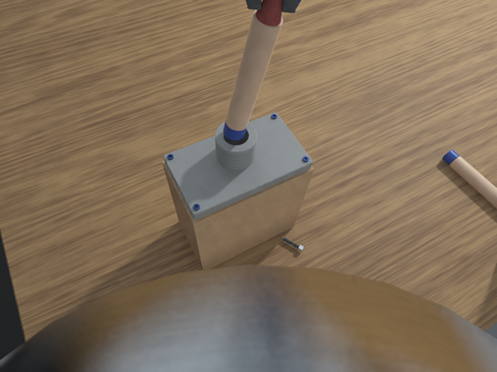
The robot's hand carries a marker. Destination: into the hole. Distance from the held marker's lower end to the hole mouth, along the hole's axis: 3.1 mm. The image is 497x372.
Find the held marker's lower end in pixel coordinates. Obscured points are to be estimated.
[233, 132]
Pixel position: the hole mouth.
[235, 135]
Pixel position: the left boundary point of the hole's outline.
[222, 134]
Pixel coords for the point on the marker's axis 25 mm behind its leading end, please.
[239, 112]
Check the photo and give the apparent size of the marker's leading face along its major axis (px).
19
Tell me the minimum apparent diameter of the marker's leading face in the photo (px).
15
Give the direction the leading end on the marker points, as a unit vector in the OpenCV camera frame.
[-0.22, 0.50, 0.84]
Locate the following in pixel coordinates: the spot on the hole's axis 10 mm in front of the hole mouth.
[236, 127]
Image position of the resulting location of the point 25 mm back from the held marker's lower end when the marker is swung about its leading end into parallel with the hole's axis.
[233, 111]
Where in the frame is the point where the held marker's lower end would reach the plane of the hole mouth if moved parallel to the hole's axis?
[233, 134]
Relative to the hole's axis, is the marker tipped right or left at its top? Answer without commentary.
Right
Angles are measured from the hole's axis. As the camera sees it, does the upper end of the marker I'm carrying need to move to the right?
No
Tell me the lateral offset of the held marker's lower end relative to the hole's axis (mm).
2.0
